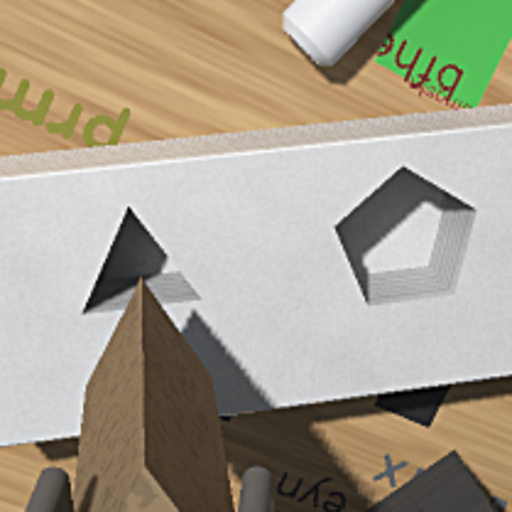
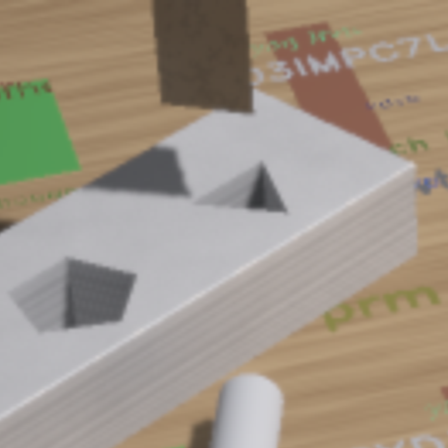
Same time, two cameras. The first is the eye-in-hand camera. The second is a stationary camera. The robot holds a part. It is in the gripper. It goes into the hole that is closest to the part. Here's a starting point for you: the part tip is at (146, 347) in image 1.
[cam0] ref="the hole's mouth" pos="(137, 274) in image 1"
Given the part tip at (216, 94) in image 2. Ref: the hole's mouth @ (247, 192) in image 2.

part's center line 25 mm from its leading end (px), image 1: (148, 402)
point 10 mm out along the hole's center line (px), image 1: (137, 289)
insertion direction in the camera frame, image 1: [-0.18, -0.28, 0.94]
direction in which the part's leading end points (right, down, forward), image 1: [-0.18, -0.28, 0.94]
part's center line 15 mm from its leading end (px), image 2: (211, 31)
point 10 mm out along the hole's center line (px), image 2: (244, 152)
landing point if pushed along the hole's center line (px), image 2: (223, 182)
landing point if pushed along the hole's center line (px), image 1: (145, 308)

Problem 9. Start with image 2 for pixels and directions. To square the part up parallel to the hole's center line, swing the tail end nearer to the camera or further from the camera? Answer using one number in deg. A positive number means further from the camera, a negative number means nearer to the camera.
0

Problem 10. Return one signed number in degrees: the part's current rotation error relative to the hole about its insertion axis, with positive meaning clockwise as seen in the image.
3

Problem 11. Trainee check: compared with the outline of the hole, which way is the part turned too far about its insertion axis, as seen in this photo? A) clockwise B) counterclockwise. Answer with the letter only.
A

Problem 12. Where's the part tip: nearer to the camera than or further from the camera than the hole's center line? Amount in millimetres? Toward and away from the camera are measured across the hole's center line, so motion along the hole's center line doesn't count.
4.7 mm further

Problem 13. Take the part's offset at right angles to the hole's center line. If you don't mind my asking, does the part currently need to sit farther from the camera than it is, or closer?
closer

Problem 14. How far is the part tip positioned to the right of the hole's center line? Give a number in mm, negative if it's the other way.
-5.0

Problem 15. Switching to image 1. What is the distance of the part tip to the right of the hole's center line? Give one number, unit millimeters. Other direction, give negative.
1.3

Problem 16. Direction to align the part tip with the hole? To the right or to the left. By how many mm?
1.3 mm left
